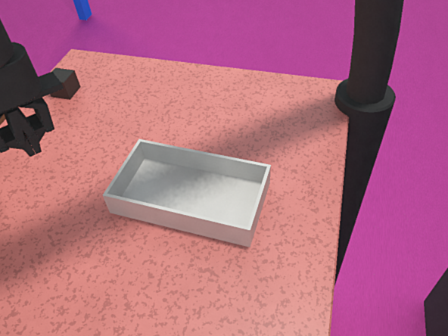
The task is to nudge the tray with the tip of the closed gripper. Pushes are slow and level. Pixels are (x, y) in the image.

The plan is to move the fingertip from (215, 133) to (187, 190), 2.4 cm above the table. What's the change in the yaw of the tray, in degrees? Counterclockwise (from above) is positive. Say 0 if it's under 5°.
0
